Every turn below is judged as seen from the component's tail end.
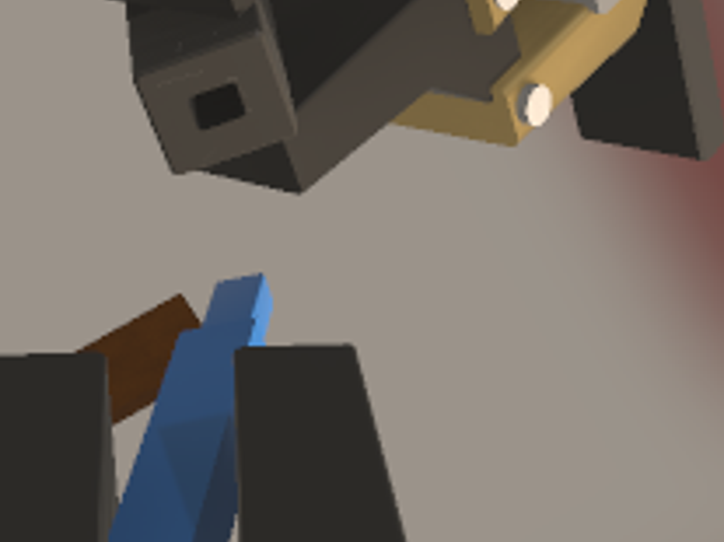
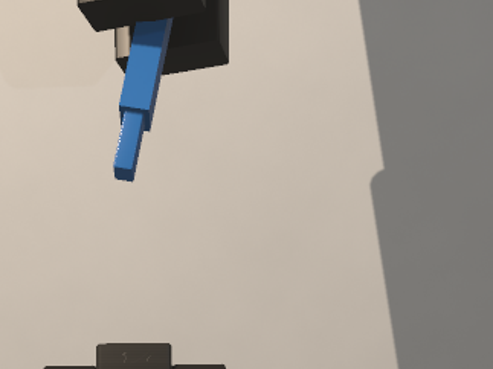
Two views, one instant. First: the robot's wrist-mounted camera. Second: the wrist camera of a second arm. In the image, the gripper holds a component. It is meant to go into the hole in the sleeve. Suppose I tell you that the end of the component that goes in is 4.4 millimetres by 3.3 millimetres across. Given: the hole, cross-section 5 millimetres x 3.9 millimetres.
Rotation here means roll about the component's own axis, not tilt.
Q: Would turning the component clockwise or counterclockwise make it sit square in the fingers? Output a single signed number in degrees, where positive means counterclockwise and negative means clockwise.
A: -15.1
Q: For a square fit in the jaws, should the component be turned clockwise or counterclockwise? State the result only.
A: clockwise
